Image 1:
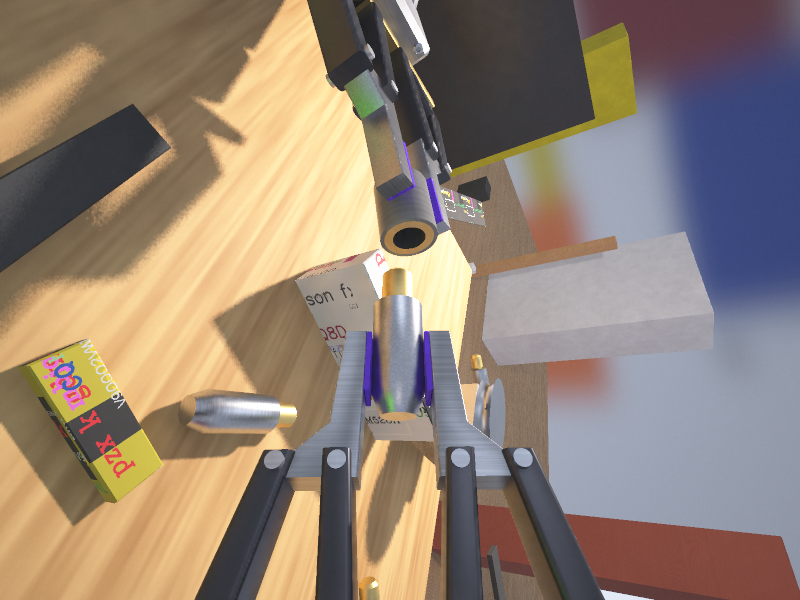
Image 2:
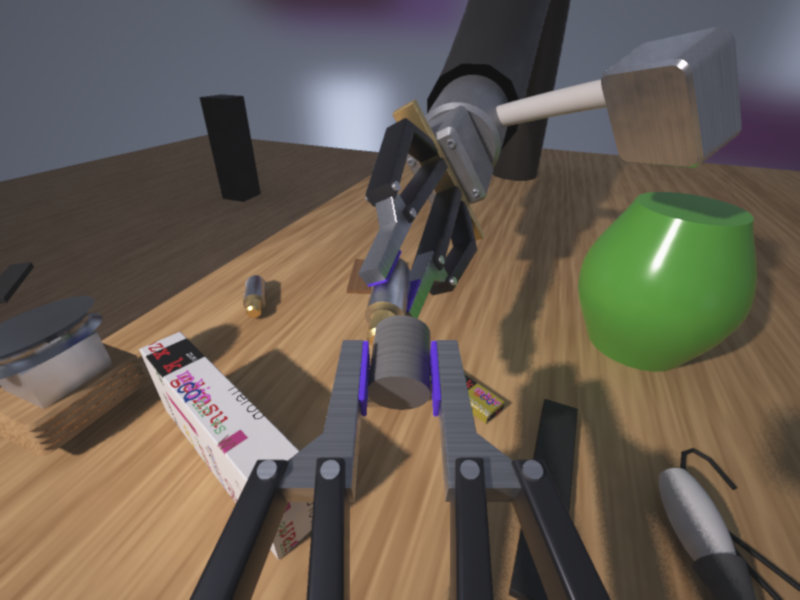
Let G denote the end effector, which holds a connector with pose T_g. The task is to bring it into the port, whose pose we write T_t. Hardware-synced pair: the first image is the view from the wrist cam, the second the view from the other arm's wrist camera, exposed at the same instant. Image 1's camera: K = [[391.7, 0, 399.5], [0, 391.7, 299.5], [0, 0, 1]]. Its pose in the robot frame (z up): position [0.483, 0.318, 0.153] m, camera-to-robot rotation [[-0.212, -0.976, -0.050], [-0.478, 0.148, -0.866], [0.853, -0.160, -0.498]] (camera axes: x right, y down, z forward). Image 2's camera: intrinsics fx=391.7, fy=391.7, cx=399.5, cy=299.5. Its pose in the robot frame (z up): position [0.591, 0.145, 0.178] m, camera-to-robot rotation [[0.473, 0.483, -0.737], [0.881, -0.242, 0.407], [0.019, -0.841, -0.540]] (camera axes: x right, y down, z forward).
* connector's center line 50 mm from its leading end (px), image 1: (398, 413)
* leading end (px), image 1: (397, 273)
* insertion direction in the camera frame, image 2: [-0.06, 0.71, -0.70]

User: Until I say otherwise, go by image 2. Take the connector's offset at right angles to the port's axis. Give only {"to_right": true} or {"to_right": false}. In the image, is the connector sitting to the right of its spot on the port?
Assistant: {"to_right": false}

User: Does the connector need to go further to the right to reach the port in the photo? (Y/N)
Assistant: Y
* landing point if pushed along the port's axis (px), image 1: (396, 263)
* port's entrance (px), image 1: (409, 238)
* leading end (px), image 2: (379, 341)
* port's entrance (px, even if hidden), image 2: (402, 334)

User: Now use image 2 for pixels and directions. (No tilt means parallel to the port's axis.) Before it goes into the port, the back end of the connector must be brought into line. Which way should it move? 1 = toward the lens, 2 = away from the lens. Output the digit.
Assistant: 1
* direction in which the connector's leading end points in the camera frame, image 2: [-0.11, 0.63, -0.77]
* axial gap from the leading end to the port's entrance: 4.7 mm

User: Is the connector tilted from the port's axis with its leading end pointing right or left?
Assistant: left

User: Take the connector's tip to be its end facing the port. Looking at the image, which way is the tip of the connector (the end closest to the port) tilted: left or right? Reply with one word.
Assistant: left
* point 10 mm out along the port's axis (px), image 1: (413, 262)
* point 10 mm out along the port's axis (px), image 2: (403, 313)
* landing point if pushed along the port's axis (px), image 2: (378, 351)

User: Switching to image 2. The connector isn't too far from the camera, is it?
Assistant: Yes, it is.

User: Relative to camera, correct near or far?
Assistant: Near
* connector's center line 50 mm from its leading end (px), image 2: (395, 267)

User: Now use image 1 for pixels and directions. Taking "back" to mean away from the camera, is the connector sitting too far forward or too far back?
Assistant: too far back
